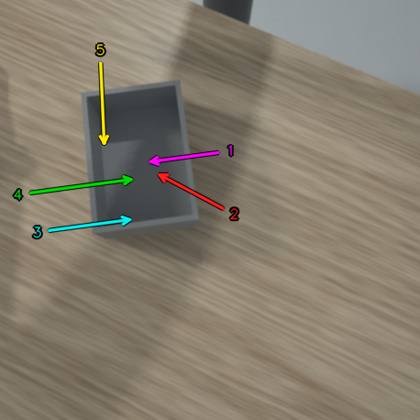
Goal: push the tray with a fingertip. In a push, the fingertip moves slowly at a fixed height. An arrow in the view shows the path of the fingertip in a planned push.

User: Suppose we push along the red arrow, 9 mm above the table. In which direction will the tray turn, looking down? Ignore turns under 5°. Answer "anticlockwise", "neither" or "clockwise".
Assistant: clockwise
